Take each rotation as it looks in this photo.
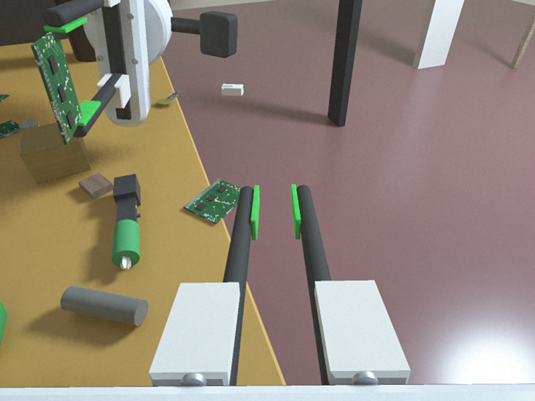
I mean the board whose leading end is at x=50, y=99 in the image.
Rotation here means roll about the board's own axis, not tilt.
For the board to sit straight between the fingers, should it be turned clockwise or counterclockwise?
clockwise
